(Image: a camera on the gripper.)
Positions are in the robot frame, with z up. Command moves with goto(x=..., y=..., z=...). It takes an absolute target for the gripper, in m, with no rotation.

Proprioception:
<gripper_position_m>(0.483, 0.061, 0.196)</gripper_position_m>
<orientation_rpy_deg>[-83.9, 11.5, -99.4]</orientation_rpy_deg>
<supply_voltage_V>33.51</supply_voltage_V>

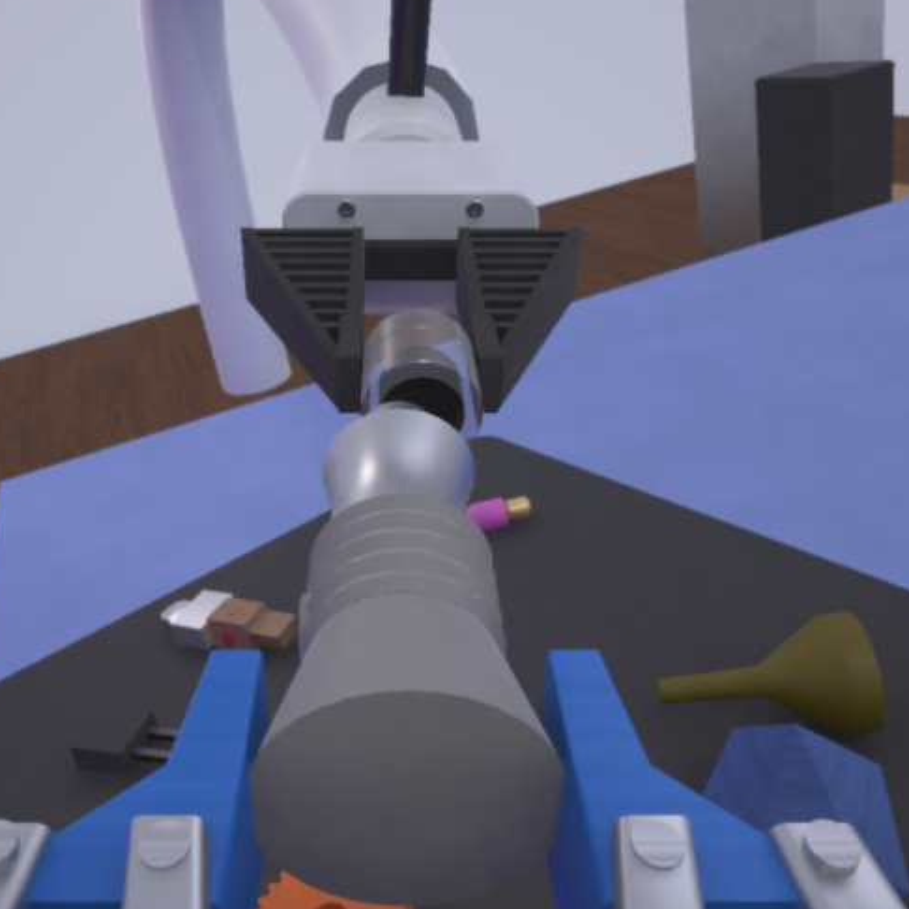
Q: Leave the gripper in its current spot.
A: goto(x=0.483, y=0.061, z=0.196)
